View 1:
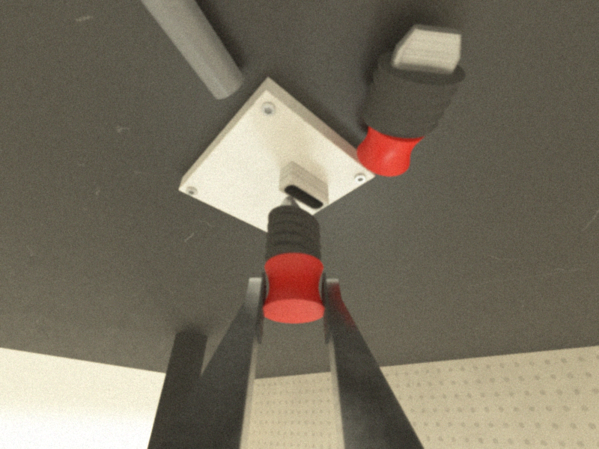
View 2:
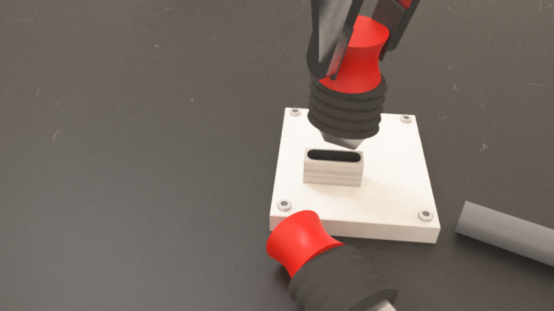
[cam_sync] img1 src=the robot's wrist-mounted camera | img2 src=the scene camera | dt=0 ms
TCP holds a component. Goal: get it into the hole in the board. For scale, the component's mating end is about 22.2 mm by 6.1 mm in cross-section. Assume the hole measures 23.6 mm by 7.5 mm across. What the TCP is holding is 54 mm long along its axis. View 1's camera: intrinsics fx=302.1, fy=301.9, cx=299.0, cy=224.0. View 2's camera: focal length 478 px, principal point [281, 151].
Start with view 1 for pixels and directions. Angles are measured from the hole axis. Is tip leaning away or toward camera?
away
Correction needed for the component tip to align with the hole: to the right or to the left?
Right
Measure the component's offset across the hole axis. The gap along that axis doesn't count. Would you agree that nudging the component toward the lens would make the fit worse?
No
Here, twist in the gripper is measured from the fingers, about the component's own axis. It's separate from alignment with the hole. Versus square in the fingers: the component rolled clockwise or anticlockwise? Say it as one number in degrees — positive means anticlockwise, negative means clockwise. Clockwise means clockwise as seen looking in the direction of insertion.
29.0
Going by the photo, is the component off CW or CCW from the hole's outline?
It's off 20.2° CW.
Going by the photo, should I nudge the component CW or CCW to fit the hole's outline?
Nudge it 20.2° CCW.
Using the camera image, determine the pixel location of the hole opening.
[304, 197]
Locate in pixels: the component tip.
[294, 205]
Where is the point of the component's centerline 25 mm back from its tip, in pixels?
[294, 248]
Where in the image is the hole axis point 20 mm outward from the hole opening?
[303, 231]
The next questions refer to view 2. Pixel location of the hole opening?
[334, 155]
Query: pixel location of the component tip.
[340, 142]
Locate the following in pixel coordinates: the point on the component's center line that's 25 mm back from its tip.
[346, 96]
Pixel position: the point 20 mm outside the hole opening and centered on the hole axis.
[338, 118]
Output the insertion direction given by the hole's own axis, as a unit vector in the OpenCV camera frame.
[-0.01, 0.78, 0.63]
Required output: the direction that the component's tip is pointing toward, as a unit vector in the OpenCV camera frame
[-0.02, 0.75, 0.66]
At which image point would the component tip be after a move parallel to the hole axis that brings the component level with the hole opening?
[339, 149]
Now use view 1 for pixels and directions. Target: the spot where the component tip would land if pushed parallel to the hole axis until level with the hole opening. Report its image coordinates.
[294, 199]
